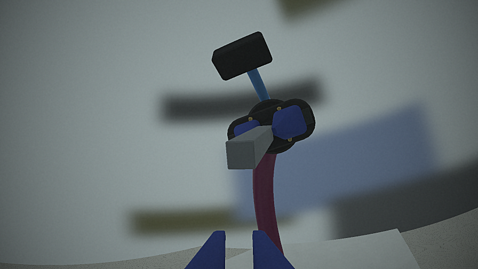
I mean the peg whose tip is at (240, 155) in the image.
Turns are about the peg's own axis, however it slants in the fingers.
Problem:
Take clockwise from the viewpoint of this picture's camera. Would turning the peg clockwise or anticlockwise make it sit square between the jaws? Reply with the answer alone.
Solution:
Anticlockwise
